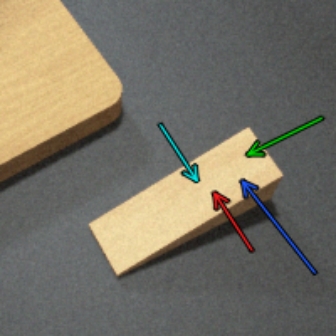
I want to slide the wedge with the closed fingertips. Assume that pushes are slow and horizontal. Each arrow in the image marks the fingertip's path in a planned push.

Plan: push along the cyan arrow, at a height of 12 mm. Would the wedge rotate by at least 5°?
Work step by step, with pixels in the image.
The push goes from (160, 124) to (196, 180).
In the image, it goes mostly down.
The center of mass is at (202, 195). Projected to the push's height, it's at (203, 190).
The push's line passes through the center of mass.
Pushing down, through the center of mass, slides it with almost no turn.
Answer: No
